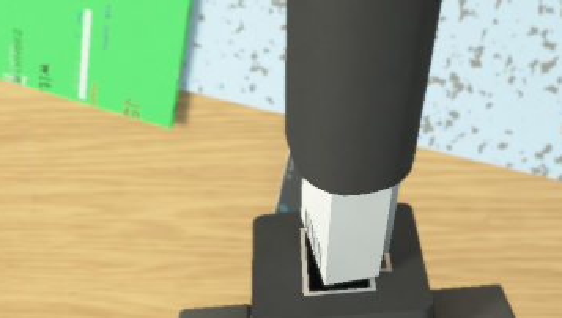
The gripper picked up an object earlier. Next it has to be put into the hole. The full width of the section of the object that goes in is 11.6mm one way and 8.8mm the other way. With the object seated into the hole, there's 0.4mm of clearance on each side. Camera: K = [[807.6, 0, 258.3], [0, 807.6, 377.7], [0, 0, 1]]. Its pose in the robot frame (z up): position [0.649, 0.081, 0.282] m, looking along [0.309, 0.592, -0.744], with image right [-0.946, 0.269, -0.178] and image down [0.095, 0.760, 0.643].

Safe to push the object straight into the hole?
Not yet. Tilt the object's back end 6 degrees left and 9 degrees away from the camera, pivoting on its tip. Roll it 12 degrees clockwise, as seen from its back end. Then push it straight in.
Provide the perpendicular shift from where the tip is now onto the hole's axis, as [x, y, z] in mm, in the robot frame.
[0.3, 0.0, 0.5]
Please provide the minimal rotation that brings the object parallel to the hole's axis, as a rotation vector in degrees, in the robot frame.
[8, -1, 7]
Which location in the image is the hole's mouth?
x=336, y=258
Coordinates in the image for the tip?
x=338, y=247
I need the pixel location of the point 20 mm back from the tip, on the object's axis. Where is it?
x=351, y=108
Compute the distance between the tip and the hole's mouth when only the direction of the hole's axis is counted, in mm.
1.3 mm
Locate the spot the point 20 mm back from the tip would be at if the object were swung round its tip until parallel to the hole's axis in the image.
x=331, y=92
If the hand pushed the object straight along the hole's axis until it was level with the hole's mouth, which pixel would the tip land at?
x=339, y=255
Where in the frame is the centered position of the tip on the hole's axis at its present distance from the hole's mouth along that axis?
x=335, y=249
